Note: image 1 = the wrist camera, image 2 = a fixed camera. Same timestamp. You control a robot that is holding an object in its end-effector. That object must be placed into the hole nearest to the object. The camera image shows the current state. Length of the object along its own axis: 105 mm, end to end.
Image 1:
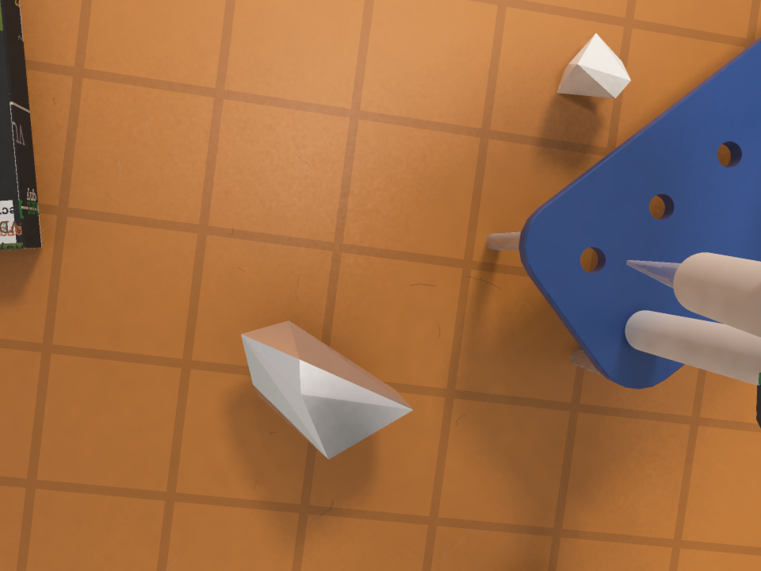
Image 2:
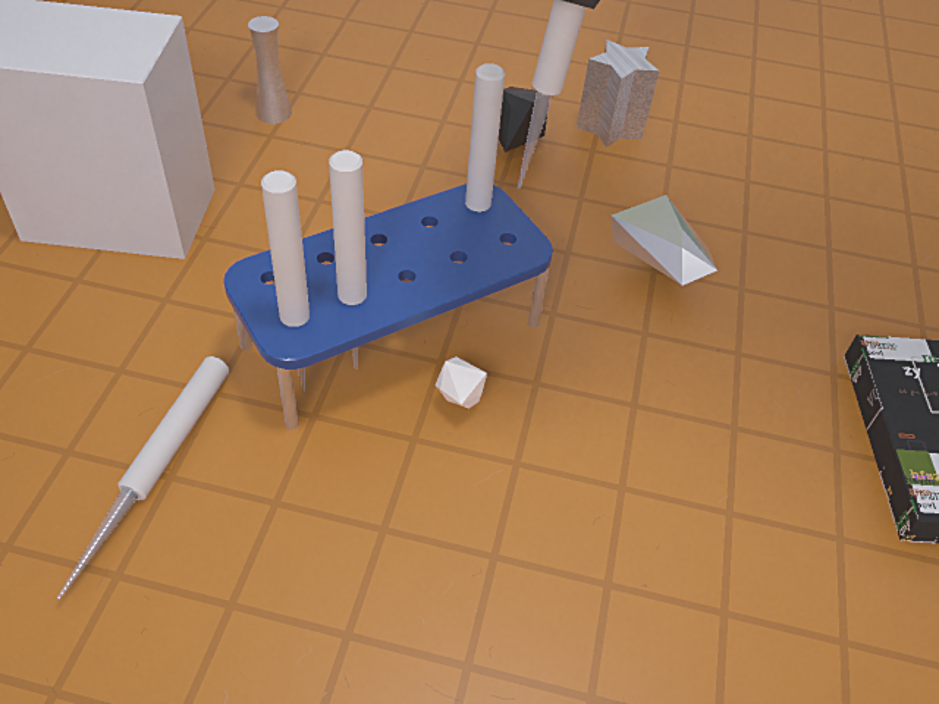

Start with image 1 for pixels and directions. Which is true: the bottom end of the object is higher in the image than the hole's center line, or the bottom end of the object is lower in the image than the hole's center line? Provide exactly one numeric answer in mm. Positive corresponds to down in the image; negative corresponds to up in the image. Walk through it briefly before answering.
Tip at (628, 262), hole at (592, 260)
Gap along the axis ≈ 26.2 mm
Pushed straight in, it lands at (586, 260)
Its miss has a component of 0.9 px down in the image
Scale that way ≈ 3.87 px/mm
Offset = 0.9 / 3.87 = 0.2 mm
Final answer: +0.2
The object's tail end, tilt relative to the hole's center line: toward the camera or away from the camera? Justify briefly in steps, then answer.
If it were straight, the object would be seen about 23° from end-on
It's seen about 17° from end-on
Its tail end leans 23 - 17 = 6° toward the camera, so its tip points away from the camera
Final answer: toward
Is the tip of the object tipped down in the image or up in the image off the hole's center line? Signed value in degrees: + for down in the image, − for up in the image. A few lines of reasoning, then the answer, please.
Tip at (628, 262)
50 mm back along its center line: (720, 287)
If it were straight, that would be at (754, 268)
The difference has a component of 20.4 px down in the image
At about 6.08 px/mm, that's 20.4 / 6.08 = 3.4 mm
Its tail end leans asin(3.4 / 50) = 4° that way, so its tip points up in the image
Final answer: -4
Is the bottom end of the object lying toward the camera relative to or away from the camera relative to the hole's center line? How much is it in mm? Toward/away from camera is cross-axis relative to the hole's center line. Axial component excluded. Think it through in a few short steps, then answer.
Image 1: tip at (628, 262), hole at (592, 260)
Image 2: tip at (519, 187), hole at (508, 238)
Let g be the gap along the axis, d the offset away from image 1's camera, and s the offset downward in image 1
s ≈ 0.2 mm
In image 1 it looks 7.9 mm out along the axis: 0.36 g + 0.93 d = 7.9
In image 2 it looks 19.6 mm out along the axis: 0.74 g + 0.02 d + 0.67 s = 19.6
Solving: g = 26.4 mm, d = -1.7 mm
Final answer: toward, 1.7 mm
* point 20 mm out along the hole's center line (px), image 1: (624, 261)
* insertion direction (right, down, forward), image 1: [-0.11, -0.05, 0.99]
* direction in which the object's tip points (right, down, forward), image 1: [0.01, -0.11, 0.99]
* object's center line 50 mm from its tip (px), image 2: (552, 68)
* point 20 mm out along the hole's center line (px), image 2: (513, 200)
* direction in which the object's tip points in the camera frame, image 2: [-0.18, 0.68, 0.71]
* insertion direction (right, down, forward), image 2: [-0.06, 0.65, 0.76]
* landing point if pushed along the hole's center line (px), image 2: (512, 239)
